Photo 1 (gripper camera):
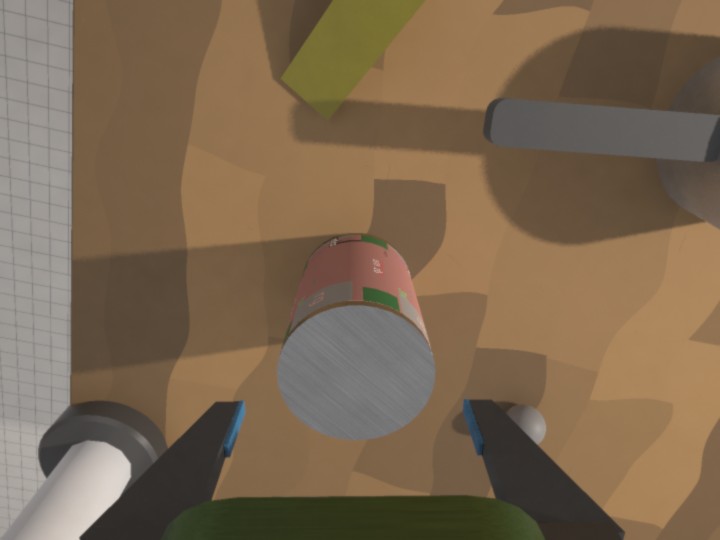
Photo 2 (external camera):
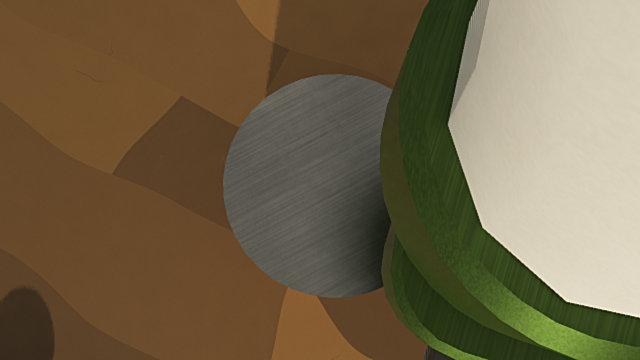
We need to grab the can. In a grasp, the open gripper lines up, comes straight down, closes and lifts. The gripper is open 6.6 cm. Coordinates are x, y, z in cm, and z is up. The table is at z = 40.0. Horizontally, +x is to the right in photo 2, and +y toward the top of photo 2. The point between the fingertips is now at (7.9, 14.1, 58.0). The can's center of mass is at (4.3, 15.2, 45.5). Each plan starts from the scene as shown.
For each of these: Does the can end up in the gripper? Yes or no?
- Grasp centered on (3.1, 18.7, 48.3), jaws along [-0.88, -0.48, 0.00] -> No
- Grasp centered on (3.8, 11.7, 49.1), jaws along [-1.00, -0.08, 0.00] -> No
